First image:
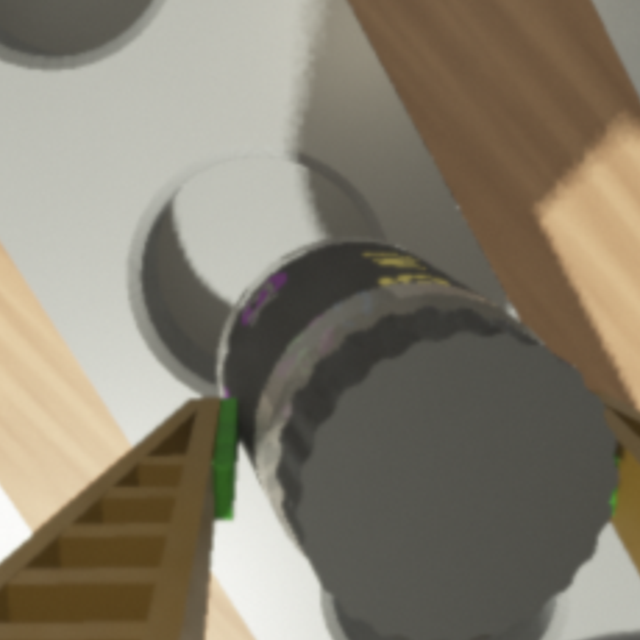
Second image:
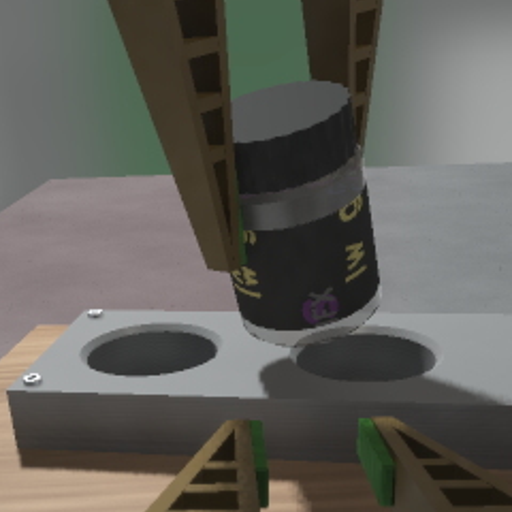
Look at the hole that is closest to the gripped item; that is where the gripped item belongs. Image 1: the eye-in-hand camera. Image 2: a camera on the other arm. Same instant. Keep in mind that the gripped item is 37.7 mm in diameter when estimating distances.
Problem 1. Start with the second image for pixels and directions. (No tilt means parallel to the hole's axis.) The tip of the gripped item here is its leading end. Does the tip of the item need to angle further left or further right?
Further left
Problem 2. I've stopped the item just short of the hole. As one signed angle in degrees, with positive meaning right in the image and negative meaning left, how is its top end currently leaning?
-9°
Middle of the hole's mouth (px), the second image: (365, 351)
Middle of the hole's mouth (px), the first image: (258, 282)
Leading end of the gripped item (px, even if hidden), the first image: (340, 360)
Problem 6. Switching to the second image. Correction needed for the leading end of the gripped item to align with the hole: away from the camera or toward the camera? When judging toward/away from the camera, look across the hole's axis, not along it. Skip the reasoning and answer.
Away
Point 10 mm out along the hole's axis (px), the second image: (366, 317)
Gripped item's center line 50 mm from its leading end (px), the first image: (447, 479)
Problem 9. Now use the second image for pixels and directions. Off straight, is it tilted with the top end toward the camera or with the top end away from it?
Top toward
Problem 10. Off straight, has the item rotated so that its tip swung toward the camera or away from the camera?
Away from the camera
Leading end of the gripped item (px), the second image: (311, 311)
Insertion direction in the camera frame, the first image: [0.09, -0.31, 0.95]
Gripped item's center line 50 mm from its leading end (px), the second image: (276, 129)
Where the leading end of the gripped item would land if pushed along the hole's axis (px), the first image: (343, 336)
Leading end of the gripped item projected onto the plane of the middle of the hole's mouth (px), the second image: (312, 360)
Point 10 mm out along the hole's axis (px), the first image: (252, 295)
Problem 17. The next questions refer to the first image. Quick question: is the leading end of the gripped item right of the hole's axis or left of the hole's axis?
Right
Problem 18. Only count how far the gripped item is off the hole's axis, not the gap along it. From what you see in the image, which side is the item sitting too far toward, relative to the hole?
The right
